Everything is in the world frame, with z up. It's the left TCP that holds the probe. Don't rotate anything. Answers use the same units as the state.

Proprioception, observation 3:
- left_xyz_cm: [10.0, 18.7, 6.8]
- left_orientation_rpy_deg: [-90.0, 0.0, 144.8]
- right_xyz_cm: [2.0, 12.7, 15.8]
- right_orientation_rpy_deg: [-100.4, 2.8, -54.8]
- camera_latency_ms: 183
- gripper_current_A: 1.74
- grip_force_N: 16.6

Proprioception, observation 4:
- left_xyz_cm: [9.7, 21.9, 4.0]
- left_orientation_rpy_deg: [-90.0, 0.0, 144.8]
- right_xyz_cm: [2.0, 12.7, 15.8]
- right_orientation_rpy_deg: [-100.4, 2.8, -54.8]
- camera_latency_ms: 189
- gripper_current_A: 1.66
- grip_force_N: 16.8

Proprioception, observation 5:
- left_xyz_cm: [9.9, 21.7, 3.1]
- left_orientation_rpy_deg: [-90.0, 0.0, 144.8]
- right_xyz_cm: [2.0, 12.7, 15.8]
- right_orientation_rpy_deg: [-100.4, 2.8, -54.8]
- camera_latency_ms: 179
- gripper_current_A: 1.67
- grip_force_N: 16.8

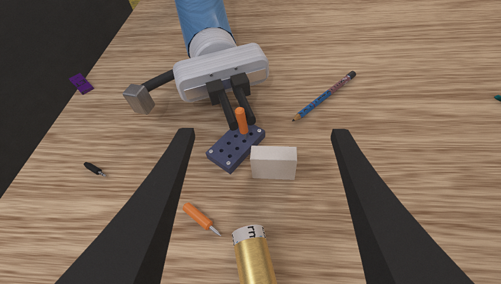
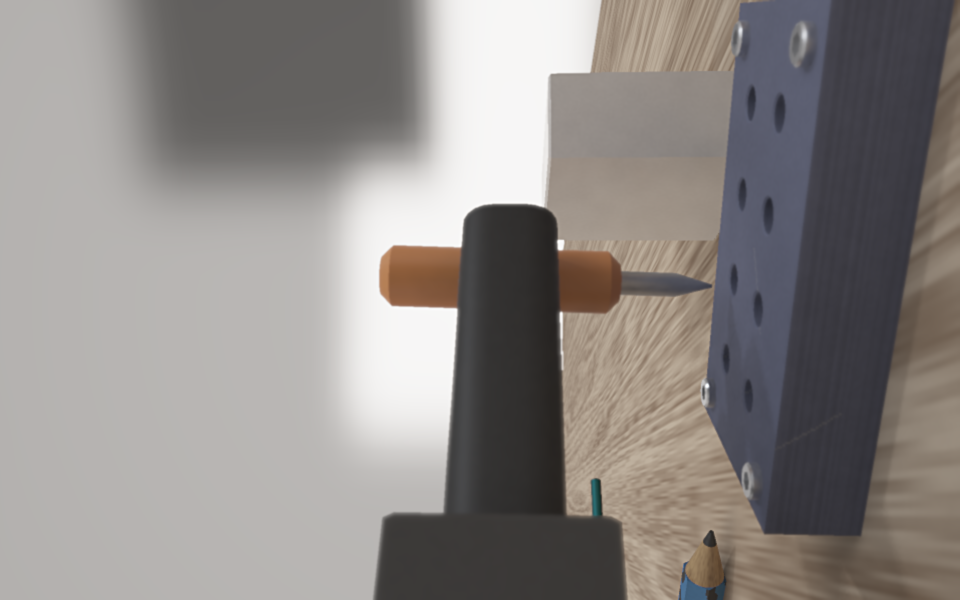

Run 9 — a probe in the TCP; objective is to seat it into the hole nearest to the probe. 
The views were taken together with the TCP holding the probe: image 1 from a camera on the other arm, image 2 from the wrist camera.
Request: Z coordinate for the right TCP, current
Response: 15.8
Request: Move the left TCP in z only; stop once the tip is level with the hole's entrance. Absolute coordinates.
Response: [9.9, 21.7, 2.8]
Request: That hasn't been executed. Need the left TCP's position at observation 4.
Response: [9.7, 21.9, 4.0]
